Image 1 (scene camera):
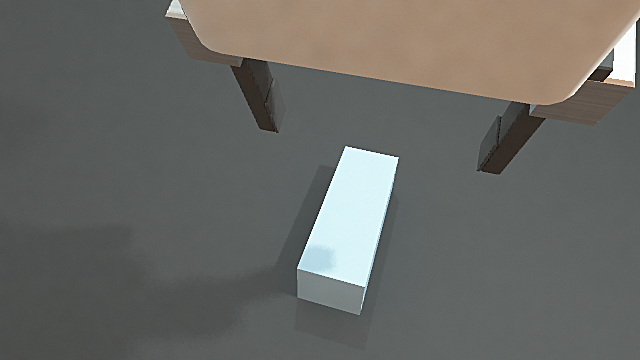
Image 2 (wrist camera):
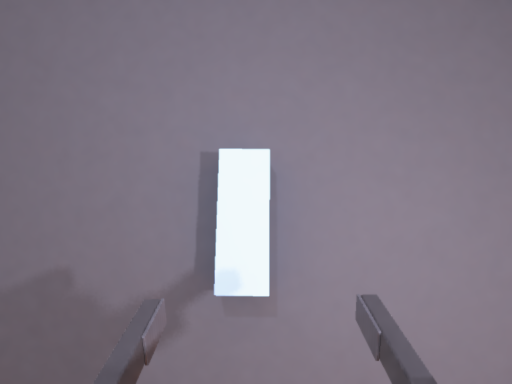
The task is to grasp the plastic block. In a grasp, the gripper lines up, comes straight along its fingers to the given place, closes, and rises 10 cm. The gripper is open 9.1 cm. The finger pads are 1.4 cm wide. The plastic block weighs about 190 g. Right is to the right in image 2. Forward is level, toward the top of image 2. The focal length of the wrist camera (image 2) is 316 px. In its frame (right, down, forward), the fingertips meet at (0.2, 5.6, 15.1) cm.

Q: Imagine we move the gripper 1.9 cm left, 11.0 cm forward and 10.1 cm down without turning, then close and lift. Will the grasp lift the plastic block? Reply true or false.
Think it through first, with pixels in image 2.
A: Open fingertips: (185, 155) and (290, 153)
Their height above the table: 4.9 cm
Way in: clear.
Between the pads: nothing. They close 1.1 cm short of it.
Answer: false
